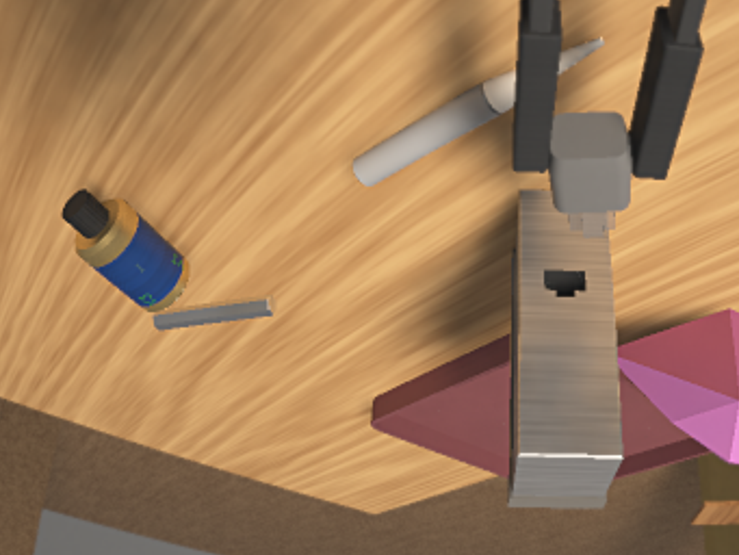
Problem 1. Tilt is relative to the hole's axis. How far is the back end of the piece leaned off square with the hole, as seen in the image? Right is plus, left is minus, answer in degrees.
-7°
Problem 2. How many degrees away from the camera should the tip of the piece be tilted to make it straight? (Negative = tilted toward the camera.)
-10°
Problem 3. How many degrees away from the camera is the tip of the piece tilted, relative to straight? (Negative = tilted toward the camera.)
10°
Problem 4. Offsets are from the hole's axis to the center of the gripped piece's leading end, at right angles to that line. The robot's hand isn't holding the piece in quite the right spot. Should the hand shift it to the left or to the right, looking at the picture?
It should shift it to the left.
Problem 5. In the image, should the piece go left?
Yes
